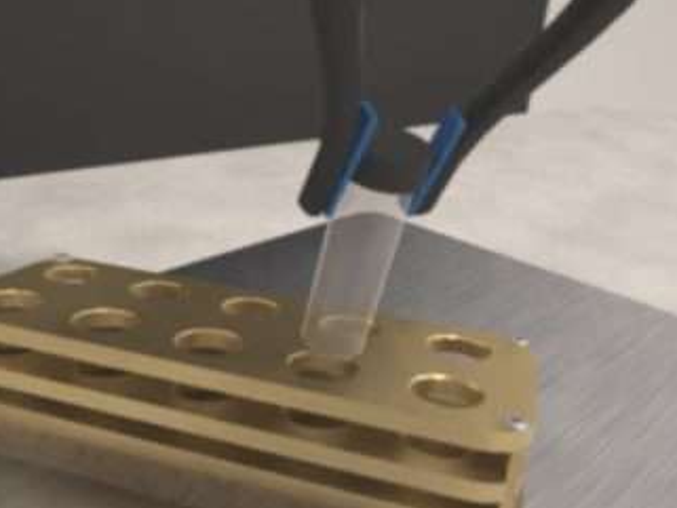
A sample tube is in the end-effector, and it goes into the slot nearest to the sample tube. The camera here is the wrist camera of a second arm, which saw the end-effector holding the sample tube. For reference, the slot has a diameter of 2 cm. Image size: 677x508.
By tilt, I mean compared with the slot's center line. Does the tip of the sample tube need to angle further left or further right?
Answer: Further right

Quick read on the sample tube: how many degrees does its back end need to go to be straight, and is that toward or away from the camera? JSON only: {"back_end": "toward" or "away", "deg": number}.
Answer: {"back_end": "away", "deg": 17}

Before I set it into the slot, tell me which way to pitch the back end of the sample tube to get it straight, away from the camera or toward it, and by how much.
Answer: Away from the camera by 17°

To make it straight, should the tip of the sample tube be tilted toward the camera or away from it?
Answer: The tip should be tilted 17° toward the camera.

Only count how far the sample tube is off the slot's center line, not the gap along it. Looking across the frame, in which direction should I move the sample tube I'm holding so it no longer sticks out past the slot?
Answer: To the left.

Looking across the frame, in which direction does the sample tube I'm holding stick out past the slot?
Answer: To the right.

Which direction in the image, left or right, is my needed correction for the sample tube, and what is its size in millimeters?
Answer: Left, 1.9 mm
